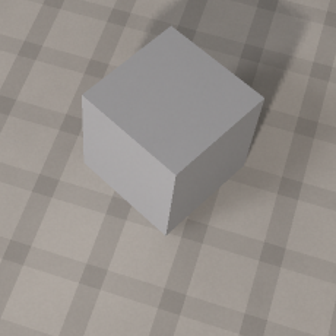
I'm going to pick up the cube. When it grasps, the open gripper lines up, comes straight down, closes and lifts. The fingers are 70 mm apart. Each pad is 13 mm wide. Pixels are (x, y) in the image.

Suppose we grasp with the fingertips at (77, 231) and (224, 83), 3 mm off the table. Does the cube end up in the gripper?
Yes
